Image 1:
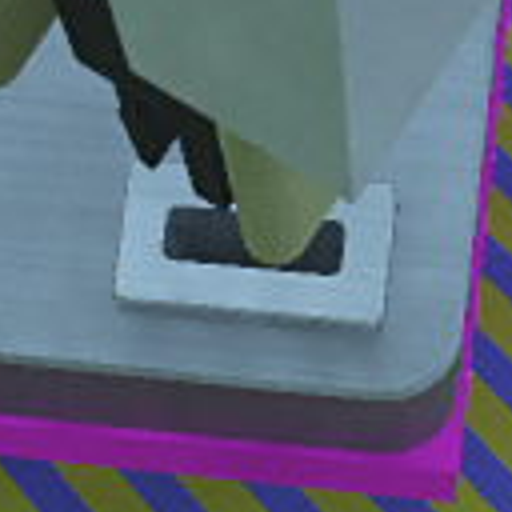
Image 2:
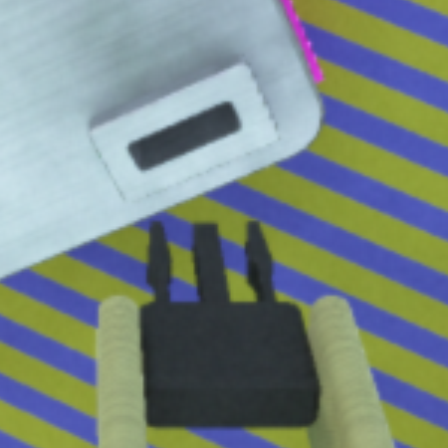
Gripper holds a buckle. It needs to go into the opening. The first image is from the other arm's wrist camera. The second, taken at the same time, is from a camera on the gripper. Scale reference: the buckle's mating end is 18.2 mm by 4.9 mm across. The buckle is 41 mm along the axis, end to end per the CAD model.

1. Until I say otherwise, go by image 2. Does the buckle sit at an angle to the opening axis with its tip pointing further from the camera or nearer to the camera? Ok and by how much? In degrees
0.0°
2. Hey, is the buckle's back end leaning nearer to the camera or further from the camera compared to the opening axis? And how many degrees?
0.0°
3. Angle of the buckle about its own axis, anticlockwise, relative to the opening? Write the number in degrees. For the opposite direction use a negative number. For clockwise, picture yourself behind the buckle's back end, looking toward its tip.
-26.2
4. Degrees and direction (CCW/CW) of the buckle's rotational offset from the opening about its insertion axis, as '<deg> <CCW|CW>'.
26.2 CW
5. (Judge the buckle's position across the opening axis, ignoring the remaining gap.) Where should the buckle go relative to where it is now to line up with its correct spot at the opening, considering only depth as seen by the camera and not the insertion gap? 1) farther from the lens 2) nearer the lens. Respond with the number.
2
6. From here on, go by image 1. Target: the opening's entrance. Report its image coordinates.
[253, 240]
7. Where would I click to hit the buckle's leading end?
[224, 184]
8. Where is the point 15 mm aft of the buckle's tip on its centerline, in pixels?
[209, 122]
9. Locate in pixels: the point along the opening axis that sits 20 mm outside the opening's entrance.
[238, 172]
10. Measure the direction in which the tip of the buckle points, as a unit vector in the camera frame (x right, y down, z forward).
[0.05, 0.13, 0.99]
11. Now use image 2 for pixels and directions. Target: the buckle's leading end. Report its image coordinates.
[204, 235]
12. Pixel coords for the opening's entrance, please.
[184, 136]
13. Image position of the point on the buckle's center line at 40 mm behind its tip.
[229, 400]
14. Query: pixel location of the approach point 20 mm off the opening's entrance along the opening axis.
[193, 194]
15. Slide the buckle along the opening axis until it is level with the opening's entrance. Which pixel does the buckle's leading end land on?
[191, 154]
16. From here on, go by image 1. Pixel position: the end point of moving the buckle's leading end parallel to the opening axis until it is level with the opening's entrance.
[246, 272]
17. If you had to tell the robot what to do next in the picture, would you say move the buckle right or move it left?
I'd say move it right.
